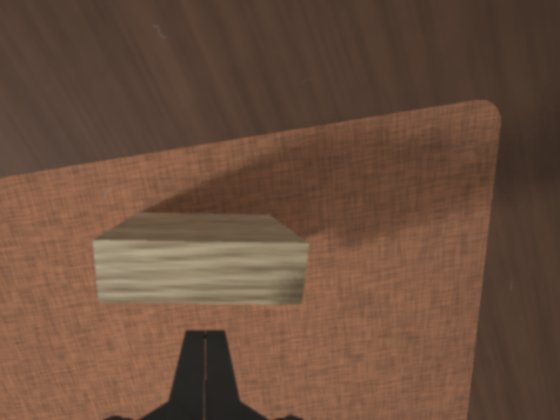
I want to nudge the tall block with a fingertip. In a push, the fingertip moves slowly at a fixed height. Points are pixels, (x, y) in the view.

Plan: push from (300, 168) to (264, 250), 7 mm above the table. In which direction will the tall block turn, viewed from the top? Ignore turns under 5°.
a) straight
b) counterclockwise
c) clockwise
c
